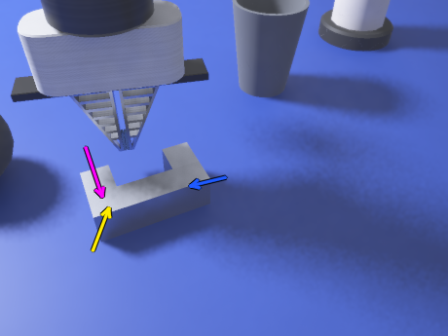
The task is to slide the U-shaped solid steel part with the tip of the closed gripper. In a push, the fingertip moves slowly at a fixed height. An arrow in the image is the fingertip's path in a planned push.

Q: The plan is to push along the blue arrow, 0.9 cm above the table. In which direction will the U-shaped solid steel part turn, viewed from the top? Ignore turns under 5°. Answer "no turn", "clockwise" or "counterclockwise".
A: no turn
